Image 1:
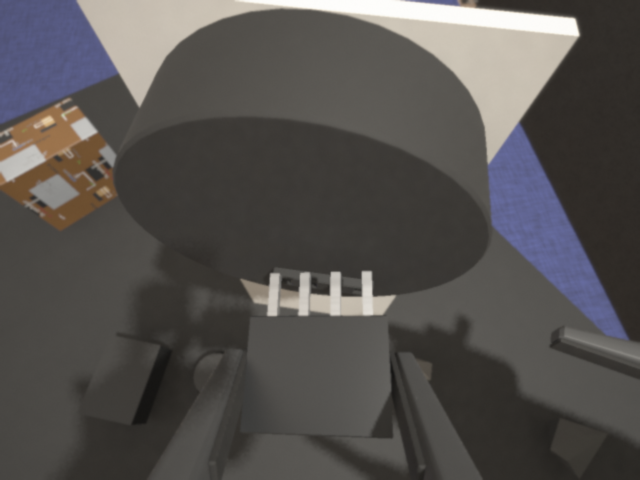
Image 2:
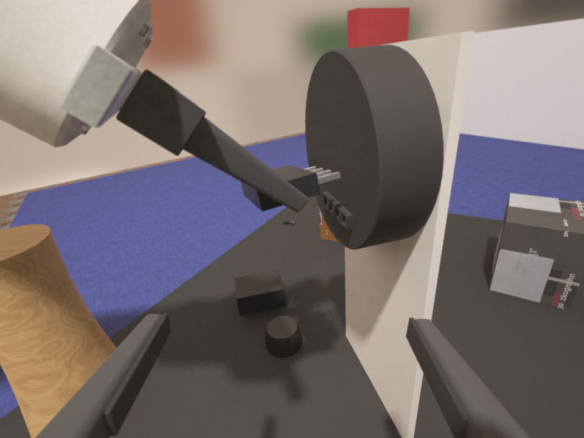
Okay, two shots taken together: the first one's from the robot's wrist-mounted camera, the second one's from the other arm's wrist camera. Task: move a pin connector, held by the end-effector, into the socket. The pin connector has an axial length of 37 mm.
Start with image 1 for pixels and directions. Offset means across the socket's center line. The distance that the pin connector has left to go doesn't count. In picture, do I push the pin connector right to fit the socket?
Yes
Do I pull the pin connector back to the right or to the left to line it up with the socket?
right
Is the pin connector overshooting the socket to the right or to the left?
left
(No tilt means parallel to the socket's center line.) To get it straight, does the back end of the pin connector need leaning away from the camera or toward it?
Toward the camera
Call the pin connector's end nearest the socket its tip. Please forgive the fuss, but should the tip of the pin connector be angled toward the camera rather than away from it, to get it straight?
No
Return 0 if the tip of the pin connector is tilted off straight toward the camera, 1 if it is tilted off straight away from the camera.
0
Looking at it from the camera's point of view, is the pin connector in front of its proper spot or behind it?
front
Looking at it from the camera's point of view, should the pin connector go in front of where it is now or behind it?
behind
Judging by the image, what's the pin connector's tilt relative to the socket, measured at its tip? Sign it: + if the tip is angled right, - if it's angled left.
-7°
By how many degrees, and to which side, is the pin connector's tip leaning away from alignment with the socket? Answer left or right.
7 degrees, left
